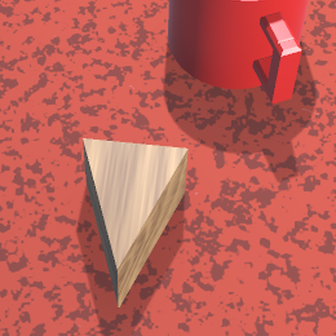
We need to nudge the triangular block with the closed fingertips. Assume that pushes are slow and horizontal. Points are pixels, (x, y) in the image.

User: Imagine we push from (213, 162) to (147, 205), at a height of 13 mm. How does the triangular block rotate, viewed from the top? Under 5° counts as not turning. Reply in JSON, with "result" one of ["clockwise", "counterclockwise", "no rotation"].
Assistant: {"result": "no rotation"}

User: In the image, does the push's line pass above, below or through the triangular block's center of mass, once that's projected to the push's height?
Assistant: Through it
